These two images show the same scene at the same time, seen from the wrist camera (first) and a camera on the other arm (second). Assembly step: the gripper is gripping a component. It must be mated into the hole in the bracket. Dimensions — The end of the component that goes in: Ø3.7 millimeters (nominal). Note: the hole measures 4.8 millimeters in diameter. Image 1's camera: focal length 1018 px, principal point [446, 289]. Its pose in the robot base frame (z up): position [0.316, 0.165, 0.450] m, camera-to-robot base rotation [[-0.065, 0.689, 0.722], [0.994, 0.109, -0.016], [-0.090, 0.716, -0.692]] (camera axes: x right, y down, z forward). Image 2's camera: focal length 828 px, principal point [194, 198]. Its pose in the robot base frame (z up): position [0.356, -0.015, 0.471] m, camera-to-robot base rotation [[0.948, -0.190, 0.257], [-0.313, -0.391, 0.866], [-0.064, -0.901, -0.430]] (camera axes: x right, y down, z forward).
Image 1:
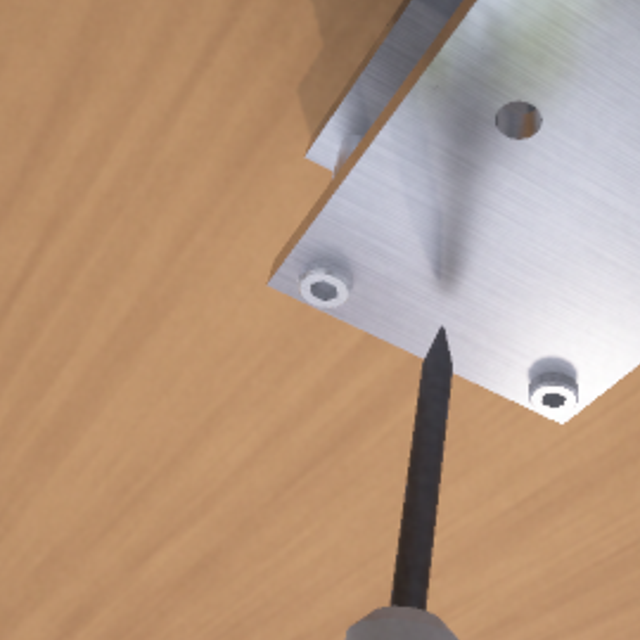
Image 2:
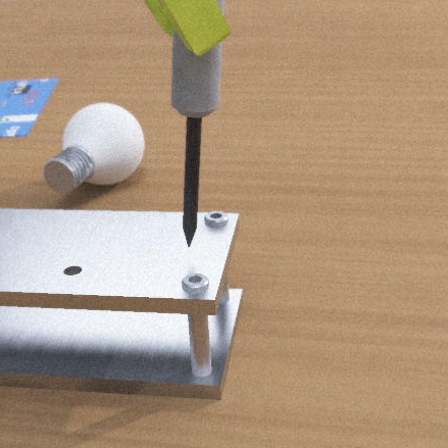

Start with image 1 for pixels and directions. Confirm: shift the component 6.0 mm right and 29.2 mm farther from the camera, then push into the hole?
Not yet. That move goes the wrong way. Tilt the component's rear end 6° closer to the camera, pivoting on its tip. Shift the component 6.0 mm right and 29.2 mm closer to the camera. Then guide it straight in.
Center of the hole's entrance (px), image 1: [518, 120]
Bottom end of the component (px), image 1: [442, 327]
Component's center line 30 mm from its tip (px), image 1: [413, 565]
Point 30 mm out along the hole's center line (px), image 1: [503, 344]
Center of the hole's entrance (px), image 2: [72, 270]
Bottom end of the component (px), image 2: [188, 246]
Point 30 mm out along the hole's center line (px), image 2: [56, 161]
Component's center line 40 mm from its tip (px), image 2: [195, 95]
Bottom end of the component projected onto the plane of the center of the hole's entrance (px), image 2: [189, 256]
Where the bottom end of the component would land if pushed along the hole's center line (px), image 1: [444, 310]
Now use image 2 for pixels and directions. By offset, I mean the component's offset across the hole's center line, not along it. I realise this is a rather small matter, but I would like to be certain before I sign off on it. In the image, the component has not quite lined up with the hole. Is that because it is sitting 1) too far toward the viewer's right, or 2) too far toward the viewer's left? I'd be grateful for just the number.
1
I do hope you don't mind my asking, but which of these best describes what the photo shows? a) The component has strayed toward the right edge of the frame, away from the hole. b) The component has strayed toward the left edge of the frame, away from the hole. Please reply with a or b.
a
